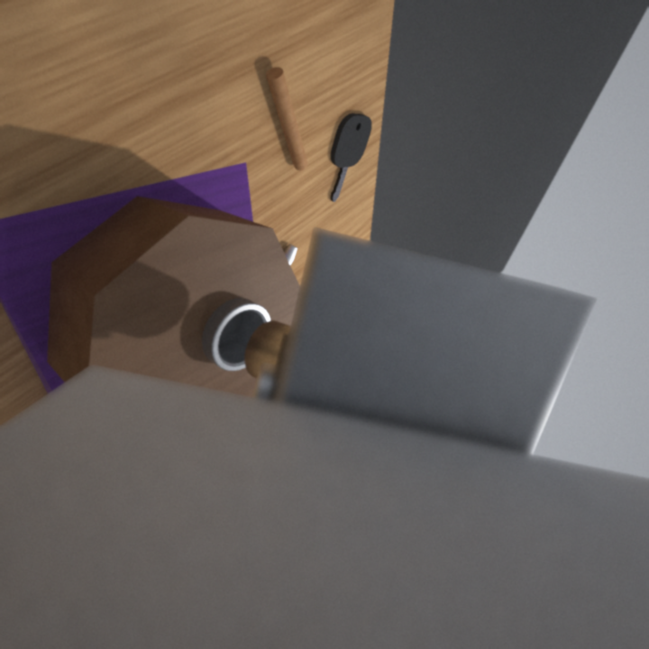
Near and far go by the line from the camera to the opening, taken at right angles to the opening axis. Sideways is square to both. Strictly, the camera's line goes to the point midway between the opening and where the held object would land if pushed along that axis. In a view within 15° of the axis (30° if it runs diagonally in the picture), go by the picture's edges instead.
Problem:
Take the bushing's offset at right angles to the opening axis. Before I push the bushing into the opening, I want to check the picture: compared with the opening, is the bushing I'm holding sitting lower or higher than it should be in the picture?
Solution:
higher
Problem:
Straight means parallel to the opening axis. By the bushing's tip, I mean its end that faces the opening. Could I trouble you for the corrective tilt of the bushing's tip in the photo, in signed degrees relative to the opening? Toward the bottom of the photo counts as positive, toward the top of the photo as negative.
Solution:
-7°
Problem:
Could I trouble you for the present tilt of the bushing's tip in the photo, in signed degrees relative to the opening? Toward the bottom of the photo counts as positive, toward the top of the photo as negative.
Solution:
+7°
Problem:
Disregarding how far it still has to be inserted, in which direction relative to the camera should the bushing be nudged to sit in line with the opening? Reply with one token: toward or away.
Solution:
away
